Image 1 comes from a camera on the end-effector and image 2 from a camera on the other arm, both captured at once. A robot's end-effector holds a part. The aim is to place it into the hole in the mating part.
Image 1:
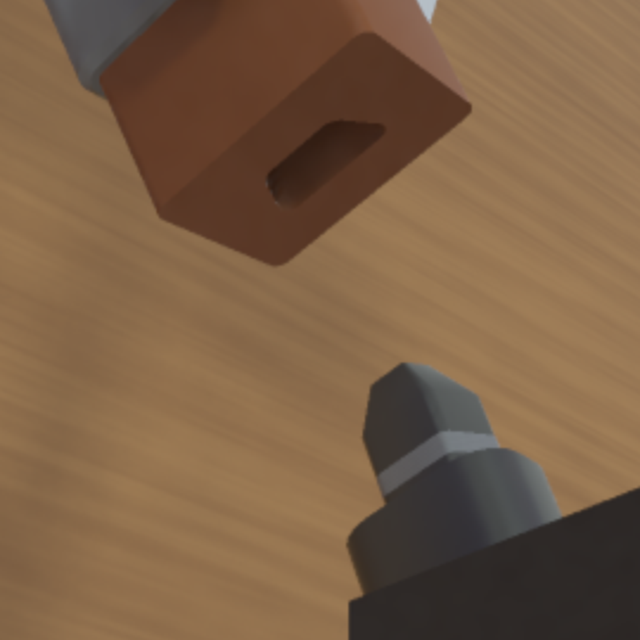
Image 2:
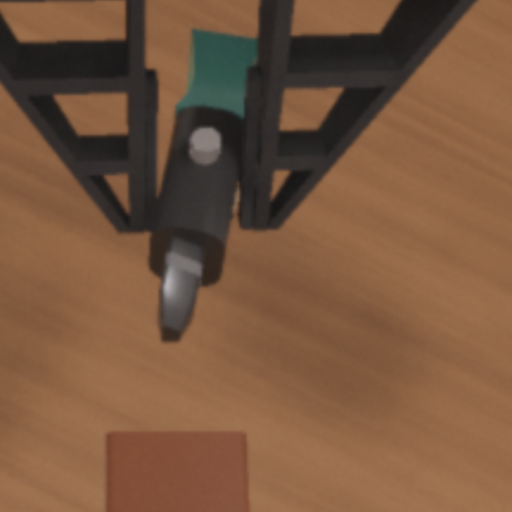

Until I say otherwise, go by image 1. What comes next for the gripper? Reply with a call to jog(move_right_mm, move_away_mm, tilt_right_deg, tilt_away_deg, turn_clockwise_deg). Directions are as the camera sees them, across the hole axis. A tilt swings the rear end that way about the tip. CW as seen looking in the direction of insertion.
jog(2.0, -0.7, 4, 10, 0)
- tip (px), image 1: (395, 379)
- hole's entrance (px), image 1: (318, 161)
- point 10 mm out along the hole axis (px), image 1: (365, 259)
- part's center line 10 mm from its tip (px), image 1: (433, 481)
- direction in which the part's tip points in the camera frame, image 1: [-0.30, -0.87, 0.40]
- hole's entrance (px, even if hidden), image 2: (172, 463)
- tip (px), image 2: (170, 335)
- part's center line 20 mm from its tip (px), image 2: (194, 216)
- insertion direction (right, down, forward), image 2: [0.00, 0.94, -0.34]
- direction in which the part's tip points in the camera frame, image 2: [-0.19, 0.93, -0.33]
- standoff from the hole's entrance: 20.3 mm
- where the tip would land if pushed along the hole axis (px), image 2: (172, 468)
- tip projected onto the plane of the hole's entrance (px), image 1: (298, 176)
